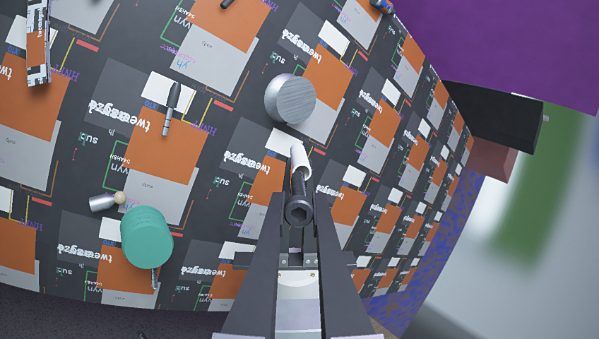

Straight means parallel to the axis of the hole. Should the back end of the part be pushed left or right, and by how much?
Right, 2°

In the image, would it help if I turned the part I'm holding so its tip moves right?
No

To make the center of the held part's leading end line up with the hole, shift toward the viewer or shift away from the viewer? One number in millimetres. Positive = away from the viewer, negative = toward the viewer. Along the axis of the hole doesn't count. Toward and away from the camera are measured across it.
-2

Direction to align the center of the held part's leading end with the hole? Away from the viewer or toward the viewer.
Toward

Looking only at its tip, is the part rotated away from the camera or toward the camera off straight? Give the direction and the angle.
Away from the camera, 5°

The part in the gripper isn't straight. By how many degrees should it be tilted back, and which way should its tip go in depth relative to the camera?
5°, tip toward the camera
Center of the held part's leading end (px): (297, 176)
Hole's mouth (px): (302, 172)
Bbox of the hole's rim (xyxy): [294, 165, 309, 179]
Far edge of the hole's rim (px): (303, 179)
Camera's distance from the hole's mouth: 20.6 cm
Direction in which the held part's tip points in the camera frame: [-0.03, -0.26, 0.96]
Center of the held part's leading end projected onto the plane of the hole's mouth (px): (297, 176)
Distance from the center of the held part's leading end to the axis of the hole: 4 mm
